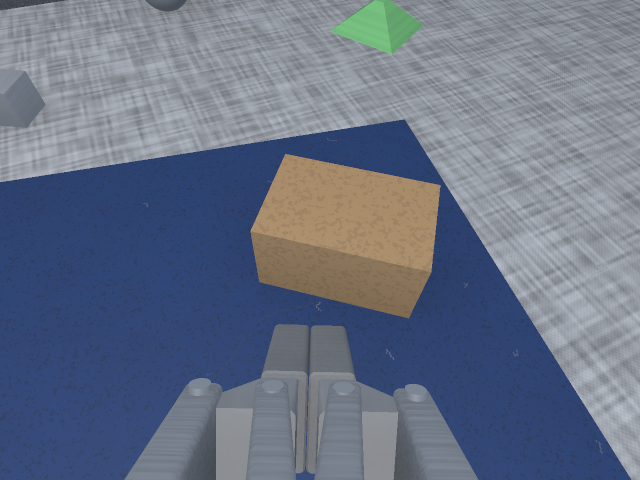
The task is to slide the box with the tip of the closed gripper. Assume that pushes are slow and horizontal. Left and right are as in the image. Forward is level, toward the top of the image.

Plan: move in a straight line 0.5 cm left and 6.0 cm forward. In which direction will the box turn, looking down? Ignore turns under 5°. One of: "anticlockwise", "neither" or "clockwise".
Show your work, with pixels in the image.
The push goes from (309, 364) to (298, 215).
In the image, it goes mostly up.
The center of mass is at (346, 235). Projected to the push's height, it's at (348, 219).
The push's line passes left of the center of mass.
Pushing up, left of the center of mass, turns it clockwise.
Answer: clockwise

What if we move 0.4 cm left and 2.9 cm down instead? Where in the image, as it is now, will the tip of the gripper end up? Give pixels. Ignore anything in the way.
(297, 390)

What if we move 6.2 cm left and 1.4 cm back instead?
(95, 410)

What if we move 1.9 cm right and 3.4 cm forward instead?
(363, 272)

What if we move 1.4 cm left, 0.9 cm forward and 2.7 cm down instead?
(272, 365)

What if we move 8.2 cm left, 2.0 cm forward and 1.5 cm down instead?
(86, 321)

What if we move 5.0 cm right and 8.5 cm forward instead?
(426, 175)
